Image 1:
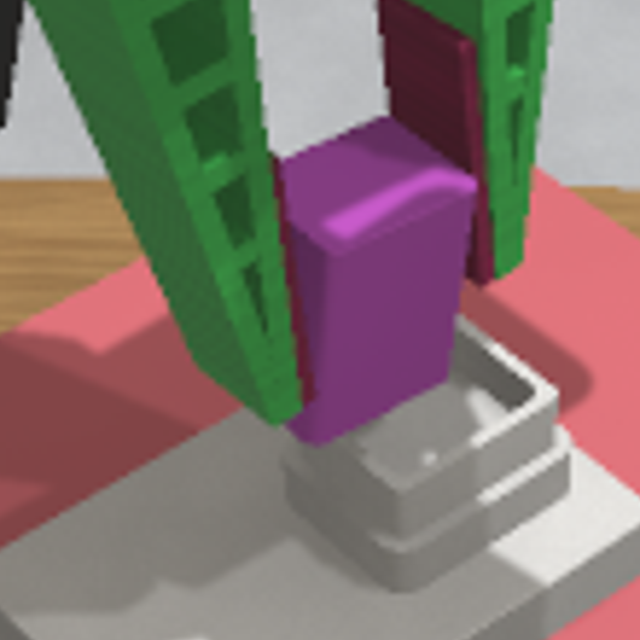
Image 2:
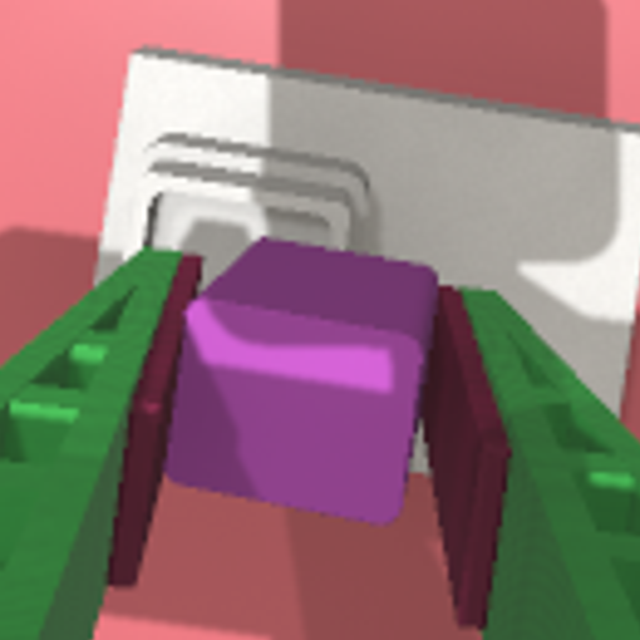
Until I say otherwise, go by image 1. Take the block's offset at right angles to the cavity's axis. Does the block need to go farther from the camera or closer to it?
Farther from the camera, by 8.3 mm.
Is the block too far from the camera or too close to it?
Too close to the camera, by 8.3 mm.
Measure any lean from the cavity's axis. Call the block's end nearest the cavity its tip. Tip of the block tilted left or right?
Left
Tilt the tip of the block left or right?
Right
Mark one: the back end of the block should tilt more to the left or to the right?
left
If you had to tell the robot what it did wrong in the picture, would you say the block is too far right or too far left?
I'd say it's too far left.
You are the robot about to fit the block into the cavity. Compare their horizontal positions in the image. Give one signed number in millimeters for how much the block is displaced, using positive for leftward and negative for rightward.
+10.5 mm
